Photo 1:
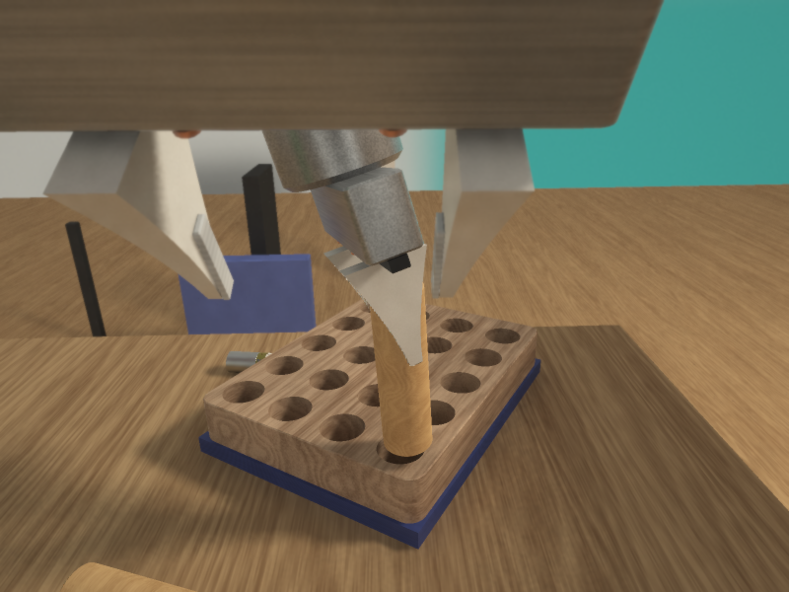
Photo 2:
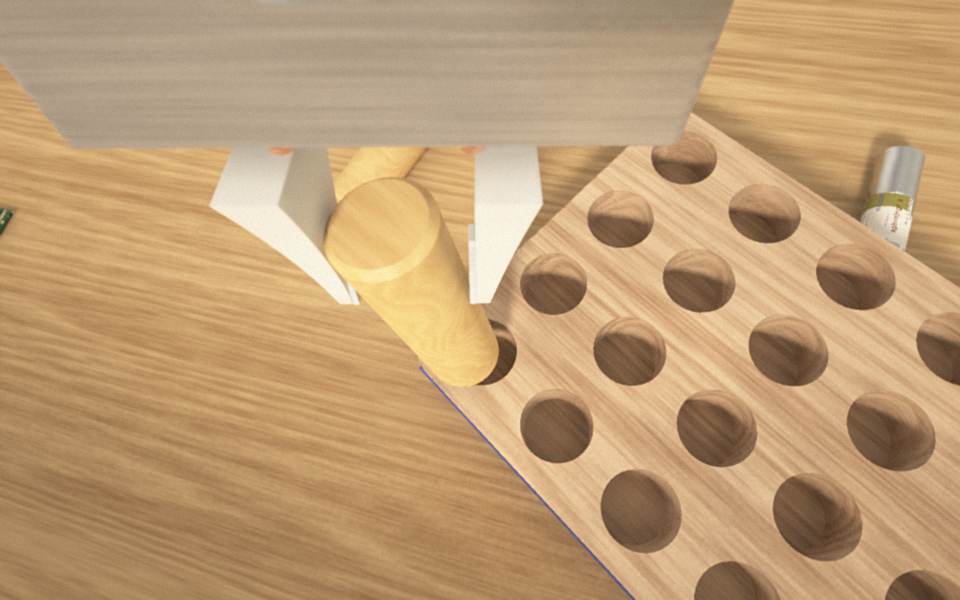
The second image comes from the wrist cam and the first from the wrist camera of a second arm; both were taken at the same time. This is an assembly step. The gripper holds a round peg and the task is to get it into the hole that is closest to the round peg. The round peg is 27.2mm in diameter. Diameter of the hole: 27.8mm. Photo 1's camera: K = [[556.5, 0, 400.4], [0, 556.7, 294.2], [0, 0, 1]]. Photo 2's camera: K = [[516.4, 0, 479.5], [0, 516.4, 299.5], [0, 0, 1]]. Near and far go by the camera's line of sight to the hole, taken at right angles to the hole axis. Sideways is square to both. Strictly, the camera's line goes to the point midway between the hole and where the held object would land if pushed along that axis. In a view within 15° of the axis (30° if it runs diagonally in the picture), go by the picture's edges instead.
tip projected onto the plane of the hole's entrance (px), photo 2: (467, 358)
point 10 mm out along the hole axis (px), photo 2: (479, 345)
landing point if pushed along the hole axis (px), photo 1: (408, 453)
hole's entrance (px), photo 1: (400, 448)
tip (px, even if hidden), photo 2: (464, 353)
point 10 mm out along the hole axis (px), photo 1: (400, 433)
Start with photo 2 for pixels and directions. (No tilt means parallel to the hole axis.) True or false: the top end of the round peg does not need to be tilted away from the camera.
True
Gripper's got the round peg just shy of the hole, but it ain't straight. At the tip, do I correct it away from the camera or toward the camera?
Away
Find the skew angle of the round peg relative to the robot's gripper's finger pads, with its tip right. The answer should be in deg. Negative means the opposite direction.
10
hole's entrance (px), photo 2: (482, 351)
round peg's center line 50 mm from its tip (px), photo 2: (432, 304)
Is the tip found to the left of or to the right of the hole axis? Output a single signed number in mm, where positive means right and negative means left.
-7
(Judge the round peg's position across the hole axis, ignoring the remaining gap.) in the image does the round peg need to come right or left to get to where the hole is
right
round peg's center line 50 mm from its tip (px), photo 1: (402, 366)
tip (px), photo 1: (408, 442)
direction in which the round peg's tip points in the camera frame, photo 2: [0.17, 0.39, 0.90]
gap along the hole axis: 8 mm
